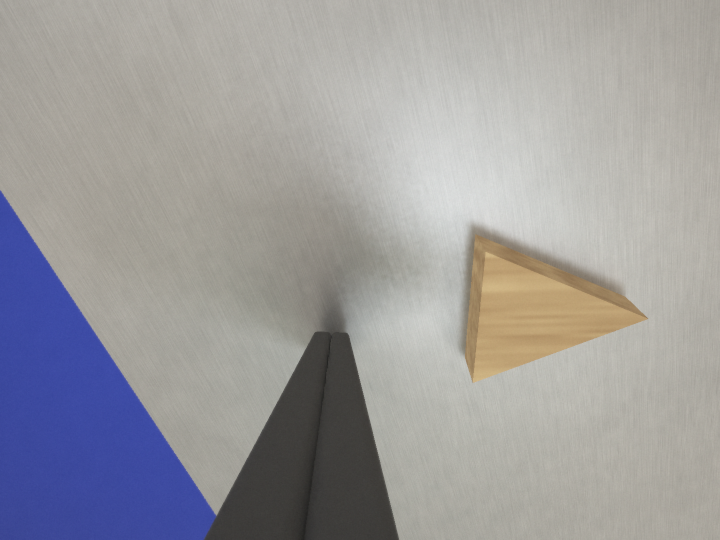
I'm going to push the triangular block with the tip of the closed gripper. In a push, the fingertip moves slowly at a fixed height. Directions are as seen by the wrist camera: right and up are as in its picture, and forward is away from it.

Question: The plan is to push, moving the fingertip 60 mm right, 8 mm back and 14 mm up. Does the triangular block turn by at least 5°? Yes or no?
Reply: No
